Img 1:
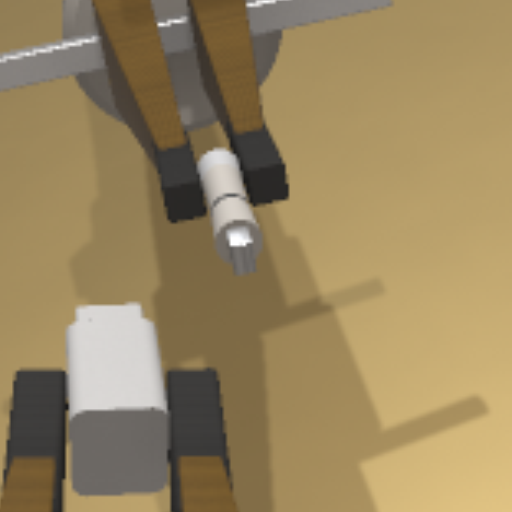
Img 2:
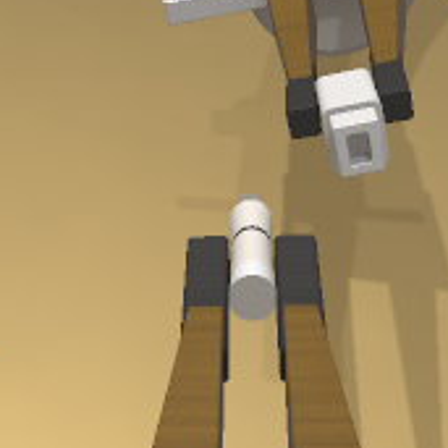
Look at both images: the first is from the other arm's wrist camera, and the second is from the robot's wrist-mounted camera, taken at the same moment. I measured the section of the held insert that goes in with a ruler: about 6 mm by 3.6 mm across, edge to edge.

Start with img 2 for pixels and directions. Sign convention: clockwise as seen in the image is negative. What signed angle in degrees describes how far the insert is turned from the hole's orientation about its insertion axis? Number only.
-11.2
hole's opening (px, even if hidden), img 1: (108, 336)
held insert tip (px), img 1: (243, 259)
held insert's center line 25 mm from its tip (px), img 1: (221, 180)
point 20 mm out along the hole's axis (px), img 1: (101, 259)
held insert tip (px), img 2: (251, 208)
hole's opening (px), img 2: (359, 149)
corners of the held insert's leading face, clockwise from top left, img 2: (241, 194), (260, 193), (260, 221), (241, 222)
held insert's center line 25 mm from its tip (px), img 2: (252, 285)
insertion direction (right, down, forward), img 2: [0.01, -0.46, 0.89]
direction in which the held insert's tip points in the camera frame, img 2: [0.01, -0.46, 0.89]
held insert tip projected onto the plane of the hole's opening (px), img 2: (250, 166)
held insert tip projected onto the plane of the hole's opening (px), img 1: (262, 324)
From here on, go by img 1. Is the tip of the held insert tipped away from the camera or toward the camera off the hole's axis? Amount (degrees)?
0.0°
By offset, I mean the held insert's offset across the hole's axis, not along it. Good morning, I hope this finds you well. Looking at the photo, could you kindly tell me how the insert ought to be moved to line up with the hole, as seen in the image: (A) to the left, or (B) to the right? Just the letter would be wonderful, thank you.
A
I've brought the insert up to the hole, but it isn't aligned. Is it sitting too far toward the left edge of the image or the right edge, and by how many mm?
The right edge, 22.2 mm
